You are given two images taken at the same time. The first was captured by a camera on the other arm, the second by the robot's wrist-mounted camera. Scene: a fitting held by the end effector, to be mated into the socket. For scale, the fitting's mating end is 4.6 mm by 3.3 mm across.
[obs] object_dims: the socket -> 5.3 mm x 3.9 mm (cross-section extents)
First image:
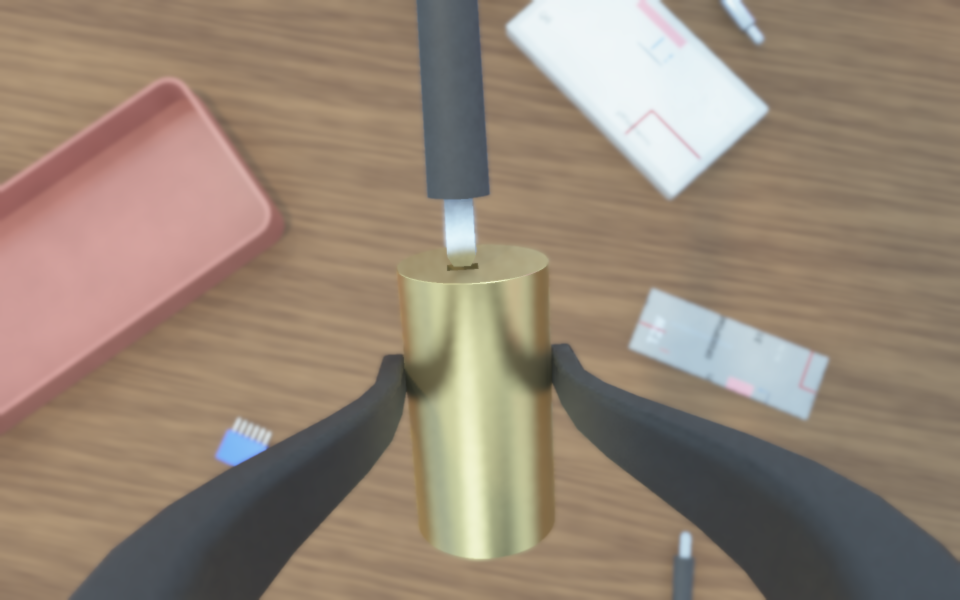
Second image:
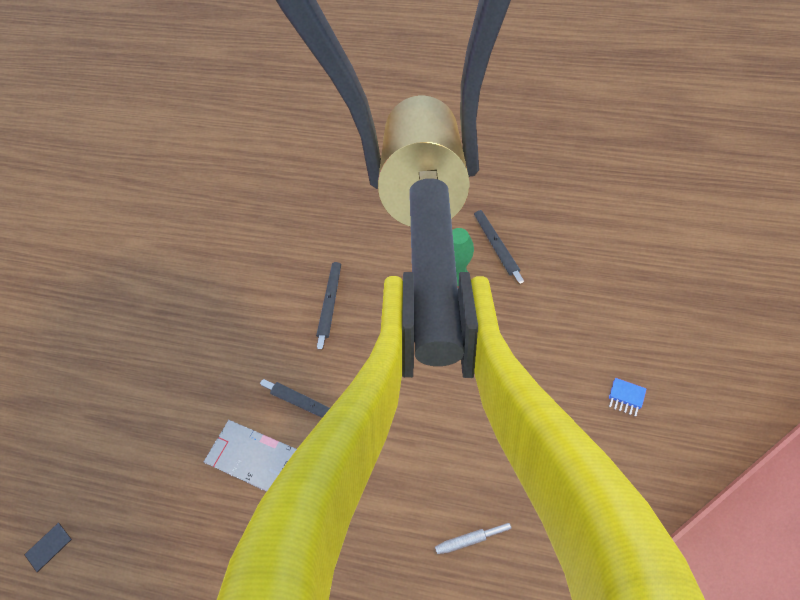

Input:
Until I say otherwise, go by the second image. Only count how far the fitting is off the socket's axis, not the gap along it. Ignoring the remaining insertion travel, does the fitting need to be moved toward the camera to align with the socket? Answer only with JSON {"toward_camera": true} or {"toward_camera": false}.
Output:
{"toward_camera": false}

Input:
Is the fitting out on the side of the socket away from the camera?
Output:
No

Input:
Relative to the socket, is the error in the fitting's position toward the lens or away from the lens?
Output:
Toward the lens
